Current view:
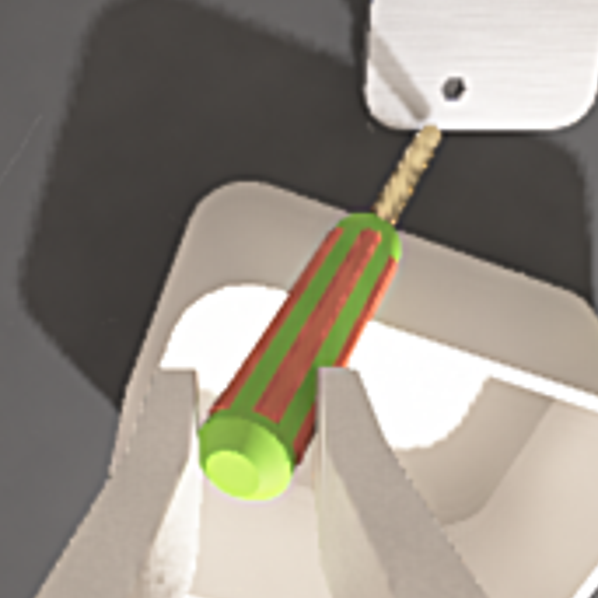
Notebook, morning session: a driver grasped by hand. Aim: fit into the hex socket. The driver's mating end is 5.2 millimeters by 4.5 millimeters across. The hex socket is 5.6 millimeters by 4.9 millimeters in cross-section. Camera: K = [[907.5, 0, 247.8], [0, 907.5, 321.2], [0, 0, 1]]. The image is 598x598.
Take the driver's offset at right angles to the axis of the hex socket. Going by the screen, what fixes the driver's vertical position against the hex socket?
Bring it higher

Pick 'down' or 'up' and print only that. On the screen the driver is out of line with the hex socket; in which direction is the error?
down

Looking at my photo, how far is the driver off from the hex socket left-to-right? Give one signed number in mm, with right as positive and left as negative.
-5.4 mm

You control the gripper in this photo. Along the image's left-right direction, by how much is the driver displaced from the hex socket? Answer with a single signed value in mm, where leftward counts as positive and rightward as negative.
+5.4 mm

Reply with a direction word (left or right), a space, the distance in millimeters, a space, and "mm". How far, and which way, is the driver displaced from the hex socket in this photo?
left 5.4 mm

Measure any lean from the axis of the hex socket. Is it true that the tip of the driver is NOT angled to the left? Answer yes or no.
yes

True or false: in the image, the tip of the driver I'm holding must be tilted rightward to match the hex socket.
False

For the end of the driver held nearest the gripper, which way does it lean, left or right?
left
